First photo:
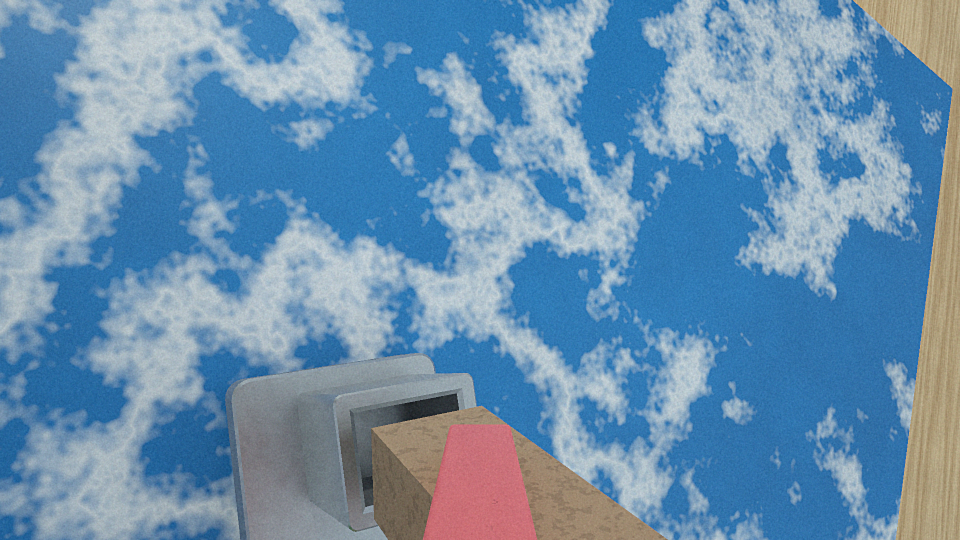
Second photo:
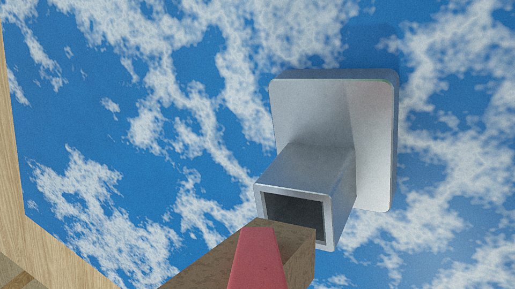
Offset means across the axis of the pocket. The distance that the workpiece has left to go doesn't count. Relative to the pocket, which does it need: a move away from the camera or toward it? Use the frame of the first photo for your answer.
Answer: away

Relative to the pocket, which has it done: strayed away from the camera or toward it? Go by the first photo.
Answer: toward

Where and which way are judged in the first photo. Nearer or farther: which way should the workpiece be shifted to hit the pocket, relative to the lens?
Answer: Farther

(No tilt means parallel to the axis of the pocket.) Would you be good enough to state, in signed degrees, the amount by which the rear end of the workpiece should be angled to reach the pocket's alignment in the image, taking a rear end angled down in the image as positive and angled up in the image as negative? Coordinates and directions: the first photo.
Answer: -16°

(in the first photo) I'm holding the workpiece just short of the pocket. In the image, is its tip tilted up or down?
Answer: Up

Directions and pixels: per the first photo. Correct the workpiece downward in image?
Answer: No

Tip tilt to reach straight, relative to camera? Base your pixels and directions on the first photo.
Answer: 8° away from the camera.

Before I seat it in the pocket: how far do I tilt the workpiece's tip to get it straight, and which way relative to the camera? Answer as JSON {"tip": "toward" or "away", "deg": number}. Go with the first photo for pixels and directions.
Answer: {"tip": "away", "deg": 8}

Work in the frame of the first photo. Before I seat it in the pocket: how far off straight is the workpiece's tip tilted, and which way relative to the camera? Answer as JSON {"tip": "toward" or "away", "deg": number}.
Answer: {"tip": "toward", "deg": 8}
